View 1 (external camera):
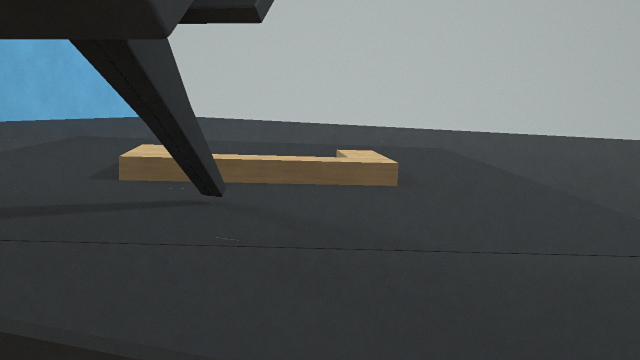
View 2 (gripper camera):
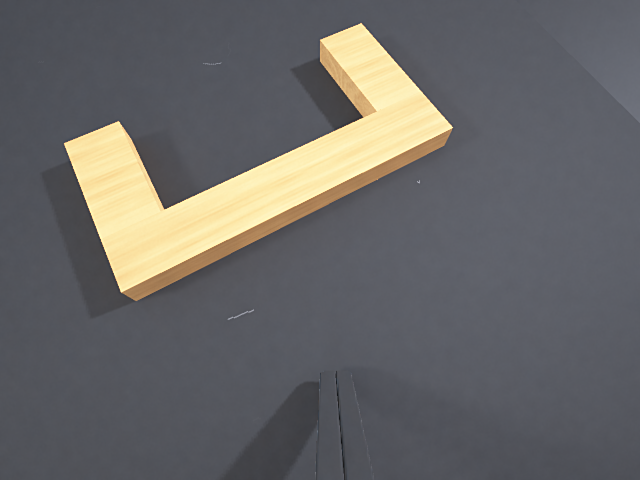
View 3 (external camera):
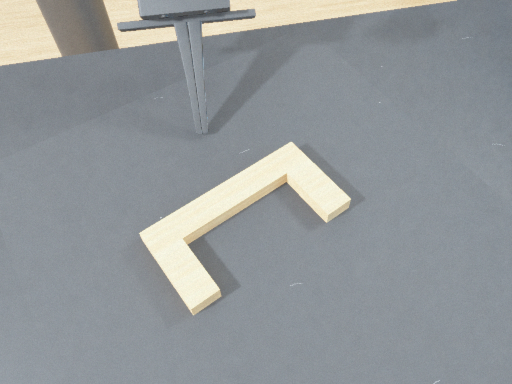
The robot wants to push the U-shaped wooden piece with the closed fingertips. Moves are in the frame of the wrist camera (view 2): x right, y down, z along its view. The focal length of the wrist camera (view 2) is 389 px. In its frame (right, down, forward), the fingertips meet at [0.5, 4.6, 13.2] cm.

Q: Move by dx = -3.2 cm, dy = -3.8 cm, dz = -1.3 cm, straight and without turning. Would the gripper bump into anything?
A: No.

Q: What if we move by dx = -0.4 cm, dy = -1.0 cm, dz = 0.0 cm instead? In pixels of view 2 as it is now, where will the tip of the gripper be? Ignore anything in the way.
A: [323, 344]
